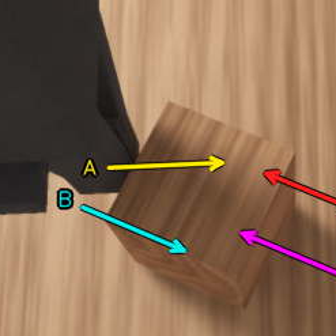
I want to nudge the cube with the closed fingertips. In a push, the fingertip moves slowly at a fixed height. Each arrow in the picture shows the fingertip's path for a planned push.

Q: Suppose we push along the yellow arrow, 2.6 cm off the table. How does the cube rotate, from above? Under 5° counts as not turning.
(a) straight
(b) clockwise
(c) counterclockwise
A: b
